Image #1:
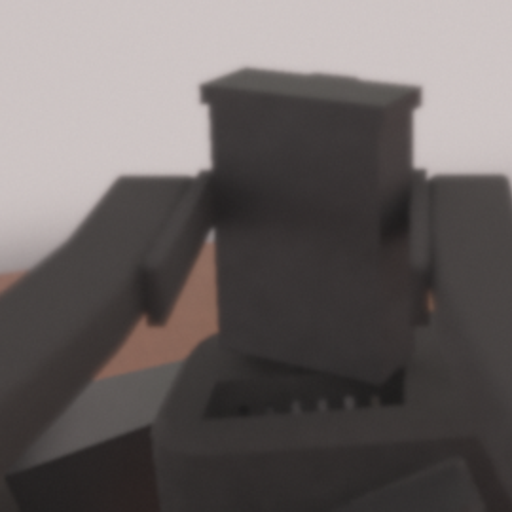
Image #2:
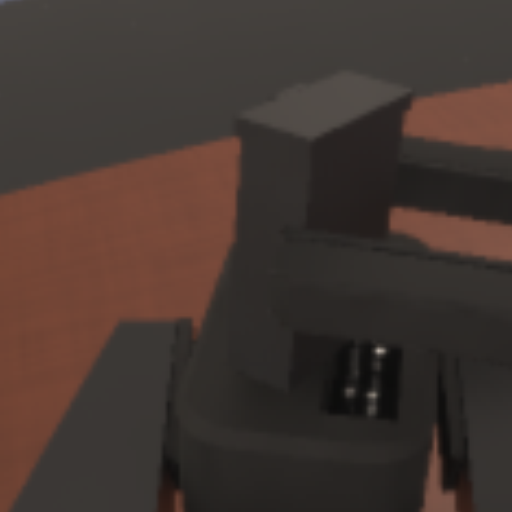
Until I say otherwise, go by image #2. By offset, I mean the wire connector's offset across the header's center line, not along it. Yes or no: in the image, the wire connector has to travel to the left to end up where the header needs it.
No
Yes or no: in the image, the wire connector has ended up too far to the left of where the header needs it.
Yes
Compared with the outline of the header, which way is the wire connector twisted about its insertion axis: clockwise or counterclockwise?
It's twisted clockwise.
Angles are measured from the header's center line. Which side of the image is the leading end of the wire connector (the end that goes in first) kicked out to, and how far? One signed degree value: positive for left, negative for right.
3.3°
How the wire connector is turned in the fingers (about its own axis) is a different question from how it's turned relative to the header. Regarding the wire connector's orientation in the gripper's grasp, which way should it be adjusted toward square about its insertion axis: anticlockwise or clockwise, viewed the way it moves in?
Anticlockwise
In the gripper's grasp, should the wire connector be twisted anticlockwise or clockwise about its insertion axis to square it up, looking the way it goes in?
Anticlockwise
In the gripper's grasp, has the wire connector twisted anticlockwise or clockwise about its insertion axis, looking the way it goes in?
Clockwise
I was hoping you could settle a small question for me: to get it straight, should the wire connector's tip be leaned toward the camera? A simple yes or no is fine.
No
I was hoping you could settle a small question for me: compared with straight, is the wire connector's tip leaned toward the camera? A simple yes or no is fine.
Yes
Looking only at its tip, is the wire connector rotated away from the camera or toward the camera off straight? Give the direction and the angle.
Toward the camera, 4.4°
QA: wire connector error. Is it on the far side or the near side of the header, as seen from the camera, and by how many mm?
Far side, 0.9 mm
